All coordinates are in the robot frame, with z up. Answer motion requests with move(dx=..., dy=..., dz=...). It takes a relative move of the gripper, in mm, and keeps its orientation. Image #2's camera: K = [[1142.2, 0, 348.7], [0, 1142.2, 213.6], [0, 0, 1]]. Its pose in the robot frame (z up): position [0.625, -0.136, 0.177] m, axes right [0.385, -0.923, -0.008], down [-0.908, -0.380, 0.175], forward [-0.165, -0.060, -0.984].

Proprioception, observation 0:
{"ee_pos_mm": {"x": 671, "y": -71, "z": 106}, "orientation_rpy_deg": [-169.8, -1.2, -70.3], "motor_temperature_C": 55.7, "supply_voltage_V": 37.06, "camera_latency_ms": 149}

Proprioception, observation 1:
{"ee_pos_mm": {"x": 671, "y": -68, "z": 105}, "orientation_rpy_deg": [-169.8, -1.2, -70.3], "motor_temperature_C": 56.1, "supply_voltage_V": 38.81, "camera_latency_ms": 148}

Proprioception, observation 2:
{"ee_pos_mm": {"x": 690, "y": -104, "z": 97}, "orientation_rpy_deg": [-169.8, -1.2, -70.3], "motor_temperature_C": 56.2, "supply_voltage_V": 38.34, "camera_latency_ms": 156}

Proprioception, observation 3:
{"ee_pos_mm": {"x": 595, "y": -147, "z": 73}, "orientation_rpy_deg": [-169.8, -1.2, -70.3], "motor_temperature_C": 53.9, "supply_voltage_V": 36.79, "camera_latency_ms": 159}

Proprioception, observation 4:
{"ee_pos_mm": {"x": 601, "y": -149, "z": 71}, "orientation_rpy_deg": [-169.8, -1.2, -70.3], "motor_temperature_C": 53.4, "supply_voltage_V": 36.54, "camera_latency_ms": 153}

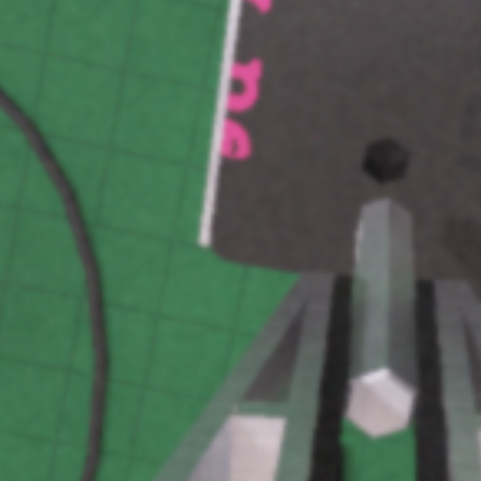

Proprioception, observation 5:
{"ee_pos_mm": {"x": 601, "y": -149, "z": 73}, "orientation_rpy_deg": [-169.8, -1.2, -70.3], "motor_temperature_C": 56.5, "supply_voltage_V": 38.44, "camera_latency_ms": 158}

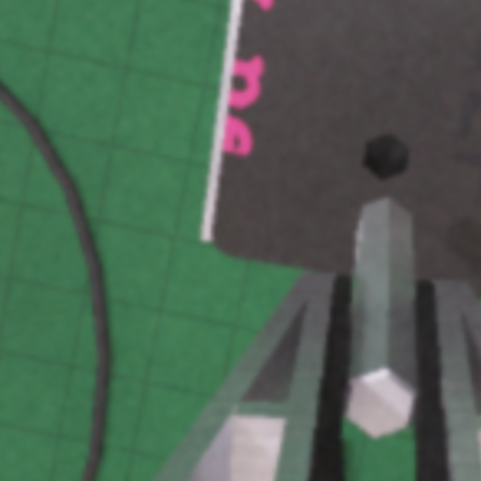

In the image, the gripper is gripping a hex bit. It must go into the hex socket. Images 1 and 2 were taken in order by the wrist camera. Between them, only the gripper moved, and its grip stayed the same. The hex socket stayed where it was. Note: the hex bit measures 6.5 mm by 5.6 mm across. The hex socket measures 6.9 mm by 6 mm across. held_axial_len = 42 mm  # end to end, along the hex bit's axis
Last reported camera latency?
158 ms

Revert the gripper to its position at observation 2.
move(dx=89, dy=45, dz=24)

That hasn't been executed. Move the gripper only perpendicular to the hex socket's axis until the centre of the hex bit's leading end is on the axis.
move(dx=0, dy=0, dz=0)
